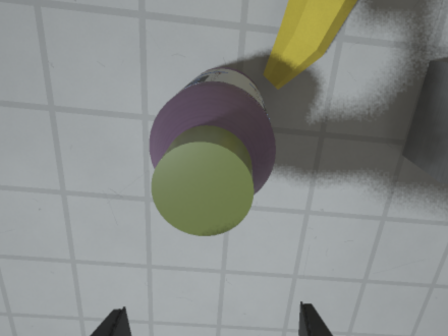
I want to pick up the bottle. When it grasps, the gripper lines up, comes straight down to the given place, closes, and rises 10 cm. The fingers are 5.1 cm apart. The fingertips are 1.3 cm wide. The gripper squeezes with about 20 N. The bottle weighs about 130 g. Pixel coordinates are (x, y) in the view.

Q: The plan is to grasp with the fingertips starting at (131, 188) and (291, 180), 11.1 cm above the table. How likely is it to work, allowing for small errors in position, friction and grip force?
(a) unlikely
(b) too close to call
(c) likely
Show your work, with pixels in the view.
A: Way in: clear.
The fingers overlap it by 1.6 cm from their tips.
Width at the pads: 2.7 cm
Once gripped, the pads press on it head-on.
Weight: about 130 g
Center of mass: (218, 130), 0.4 cm horizontally from the middle of where it's gripped
The pads can hold that.
Answer: c
